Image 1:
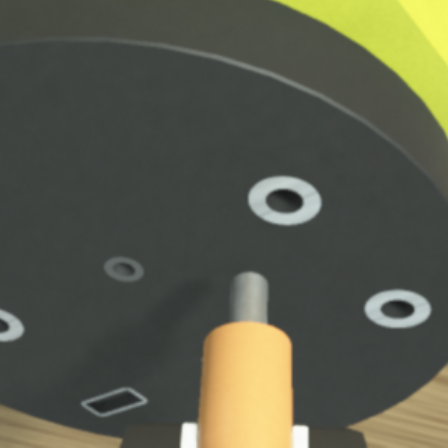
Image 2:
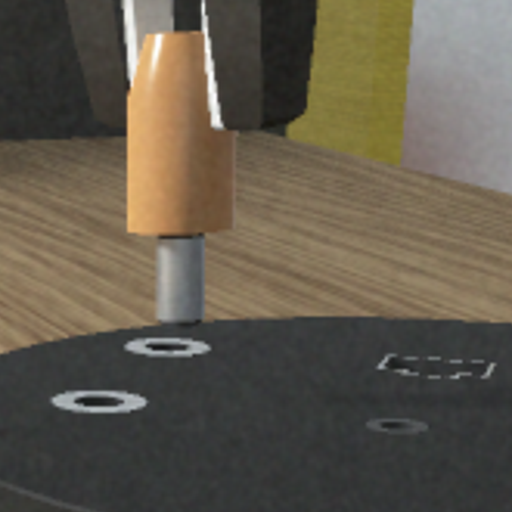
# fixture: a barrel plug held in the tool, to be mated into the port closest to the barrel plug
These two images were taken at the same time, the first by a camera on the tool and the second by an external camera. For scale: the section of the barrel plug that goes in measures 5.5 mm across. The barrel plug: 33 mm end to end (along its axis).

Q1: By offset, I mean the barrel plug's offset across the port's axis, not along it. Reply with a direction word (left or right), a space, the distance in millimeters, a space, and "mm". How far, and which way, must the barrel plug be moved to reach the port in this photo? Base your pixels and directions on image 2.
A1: left 9.0 mm

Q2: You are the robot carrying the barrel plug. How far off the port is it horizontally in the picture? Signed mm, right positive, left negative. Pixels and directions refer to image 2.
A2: +9.0 mm

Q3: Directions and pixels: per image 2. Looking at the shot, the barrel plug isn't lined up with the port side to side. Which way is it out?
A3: Right

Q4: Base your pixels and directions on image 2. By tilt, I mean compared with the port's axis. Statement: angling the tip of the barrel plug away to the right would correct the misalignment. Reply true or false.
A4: false

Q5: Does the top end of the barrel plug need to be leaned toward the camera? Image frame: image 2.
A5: Yes
